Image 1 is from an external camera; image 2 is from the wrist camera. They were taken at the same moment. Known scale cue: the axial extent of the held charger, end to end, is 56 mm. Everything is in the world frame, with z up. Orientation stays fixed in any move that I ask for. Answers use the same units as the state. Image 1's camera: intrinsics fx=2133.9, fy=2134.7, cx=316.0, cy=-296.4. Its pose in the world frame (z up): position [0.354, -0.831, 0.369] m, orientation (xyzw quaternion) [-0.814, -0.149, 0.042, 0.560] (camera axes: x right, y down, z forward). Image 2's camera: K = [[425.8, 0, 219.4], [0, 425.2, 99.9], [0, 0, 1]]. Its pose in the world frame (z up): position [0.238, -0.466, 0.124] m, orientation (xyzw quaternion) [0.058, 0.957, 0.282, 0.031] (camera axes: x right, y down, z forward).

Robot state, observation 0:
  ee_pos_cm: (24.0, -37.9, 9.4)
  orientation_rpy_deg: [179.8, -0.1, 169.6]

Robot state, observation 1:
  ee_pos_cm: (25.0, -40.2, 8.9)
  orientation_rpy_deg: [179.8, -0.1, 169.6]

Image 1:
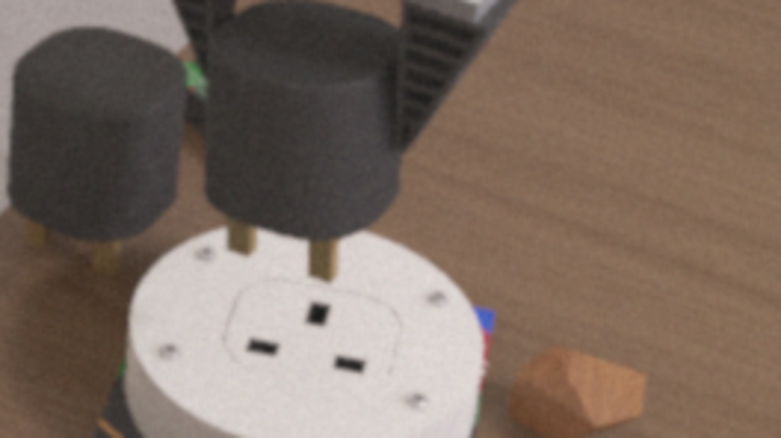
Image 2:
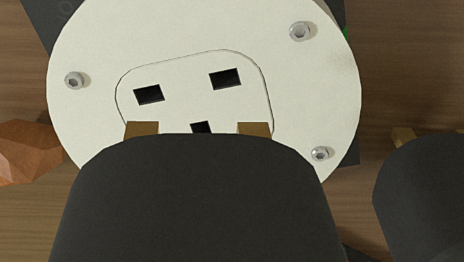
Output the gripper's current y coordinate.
-40.2 cm
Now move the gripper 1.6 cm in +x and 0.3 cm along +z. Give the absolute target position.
(26.6, -40.2, 9.2)
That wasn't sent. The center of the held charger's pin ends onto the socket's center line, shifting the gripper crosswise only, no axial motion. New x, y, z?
(25.4, -39.4, 8.9)
